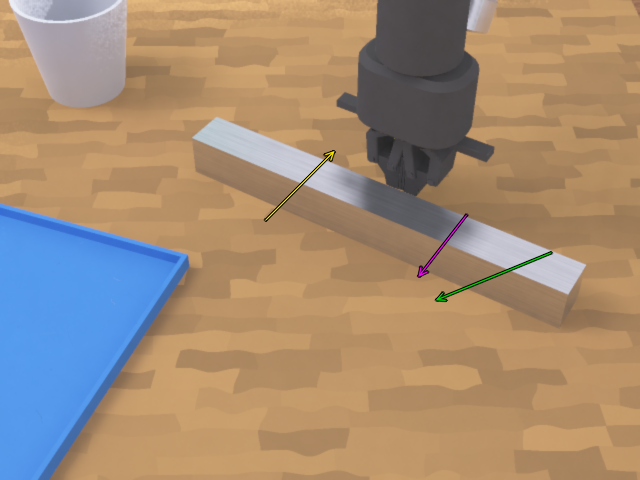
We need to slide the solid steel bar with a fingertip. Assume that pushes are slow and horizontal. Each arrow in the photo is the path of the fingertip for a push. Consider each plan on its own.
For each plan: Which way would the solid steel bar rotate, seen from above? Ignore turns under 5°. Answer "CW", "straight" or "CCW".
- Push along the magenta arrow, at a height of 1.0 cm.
CW
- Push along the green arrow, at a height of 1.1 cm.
CW
